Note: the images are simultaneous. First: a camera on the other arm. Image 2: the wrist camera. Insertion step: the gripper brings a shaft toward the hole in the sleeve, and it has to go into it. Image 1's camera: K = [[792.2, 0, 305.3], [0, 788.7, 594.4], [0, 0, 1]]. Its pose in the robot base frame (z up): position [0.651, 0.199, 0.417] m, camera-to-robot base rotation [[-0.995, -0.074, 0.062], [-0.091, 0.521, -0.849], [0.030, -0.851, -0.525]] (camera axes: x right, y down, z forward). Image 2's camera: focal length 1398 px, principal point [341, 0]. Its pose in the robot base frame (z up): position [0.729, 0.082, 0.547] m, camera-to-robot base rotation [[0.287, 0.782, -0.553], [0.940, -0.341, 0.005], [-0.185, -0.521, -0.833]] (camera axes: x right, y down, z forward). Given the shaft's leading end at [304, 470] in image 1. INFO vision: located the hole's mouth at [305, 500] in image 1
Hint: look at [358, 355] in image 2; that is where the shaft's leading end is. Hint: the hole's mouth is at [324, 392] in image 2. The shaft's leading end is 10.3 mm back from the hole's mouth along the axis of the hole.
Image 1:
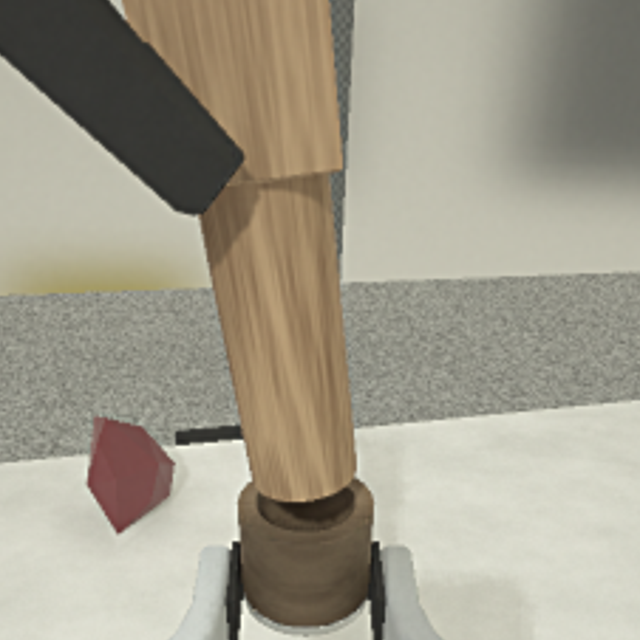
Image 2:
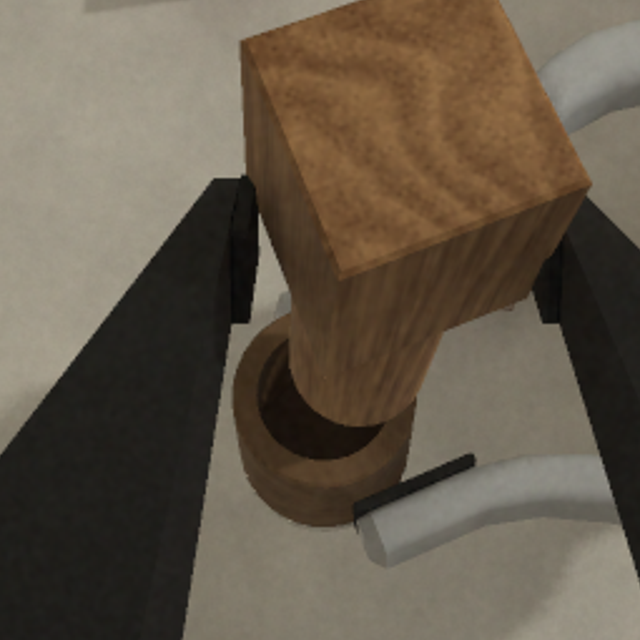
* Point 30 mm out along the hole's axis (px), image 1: [305, 353]
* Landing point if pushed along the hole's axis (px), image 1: [304, 516]
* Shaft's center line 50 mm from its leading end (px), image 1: [258, 161]
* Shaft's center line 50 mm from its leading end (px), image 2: [383, 240]
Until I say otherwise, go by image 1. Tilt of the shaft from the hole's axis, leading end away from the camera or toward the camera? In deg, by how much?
Toward, 1°
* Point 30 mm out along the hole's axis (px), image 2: [323, 310]
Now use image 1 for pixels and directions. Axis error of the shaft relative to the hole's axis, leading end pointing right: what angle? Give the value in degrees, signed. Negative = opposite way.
7
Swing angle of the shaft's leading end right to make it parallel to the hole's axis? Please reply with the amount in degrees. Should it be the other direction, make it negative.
-7
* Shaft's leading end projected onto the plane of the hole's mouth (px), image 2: [357, 381]
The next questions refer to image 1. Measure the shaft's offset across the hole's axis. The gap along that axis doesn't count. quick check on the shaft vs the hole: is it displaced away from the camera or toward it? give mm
toward the camera, 4.9 mm
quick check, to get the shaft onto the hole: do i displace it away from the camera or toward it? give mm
away from the camera, 4.9 mm
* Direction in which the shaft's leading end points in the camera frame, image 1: [0.12, 0.73, 0.67]
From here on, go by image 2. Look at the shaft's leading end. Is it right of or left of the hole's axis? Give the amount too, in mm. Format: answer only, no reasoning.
Right, 4.6 mm
